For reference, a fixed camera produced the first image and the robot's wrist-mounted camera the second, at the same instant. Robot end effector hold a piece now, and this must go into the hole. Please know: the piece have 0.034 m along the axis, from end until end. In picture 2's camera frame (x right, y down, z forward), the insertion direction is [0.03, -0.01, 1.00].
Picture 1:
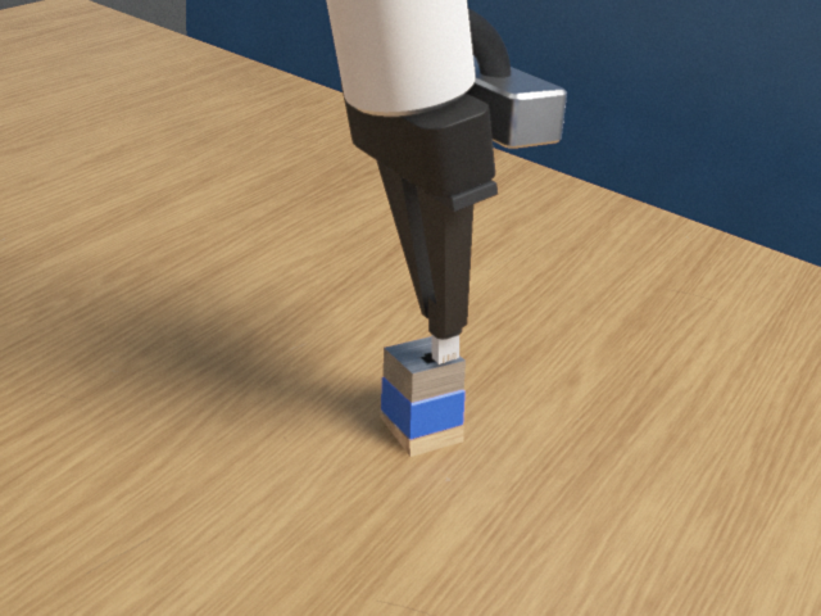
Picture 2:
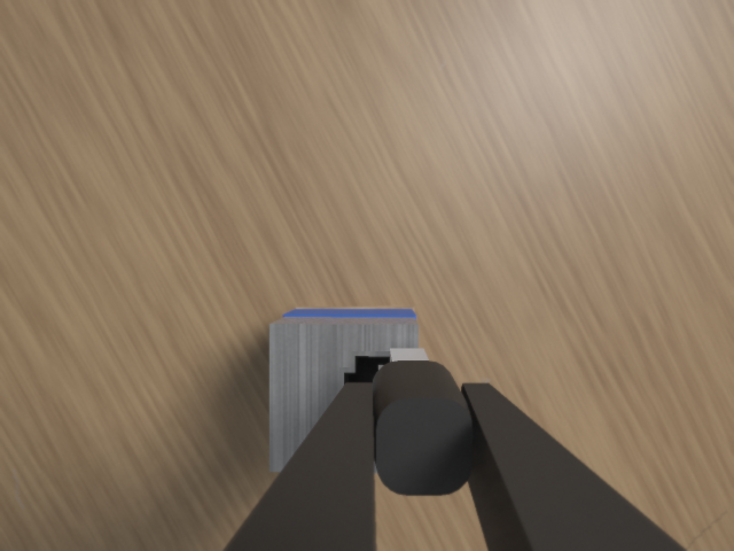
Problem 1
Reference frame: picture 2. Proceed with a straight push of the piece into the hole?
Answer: Not yet. Swing the piece's rear end 4.9° up in the image, pivoting on its leading end. Move the piece 6.5 mm left and 2.4 mm down in the image. Then push it straight in.
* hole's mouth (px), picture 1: (434, 358)
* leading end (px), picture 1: (445, 358)
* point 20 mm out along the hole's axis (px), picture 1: (436, 321)
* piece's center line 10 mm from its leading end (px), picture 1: (445, 340)
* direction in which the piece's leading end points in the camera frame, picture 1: [0.03, 0.87, 0.49]
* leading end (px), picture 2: (406, 377)
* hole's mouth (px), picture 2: (373, 386)
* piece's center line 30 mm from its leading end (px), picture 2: (421, 436)
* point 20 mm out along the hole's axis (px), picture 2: (371, 412)
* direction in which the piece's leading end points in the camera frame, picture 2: [0.00, -0.09, 1.00]
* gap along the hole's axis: 2.6 mm
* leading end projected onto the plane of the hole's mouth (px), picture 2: (405, 374)
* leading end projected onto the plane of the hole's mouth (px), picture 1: (445, 362)
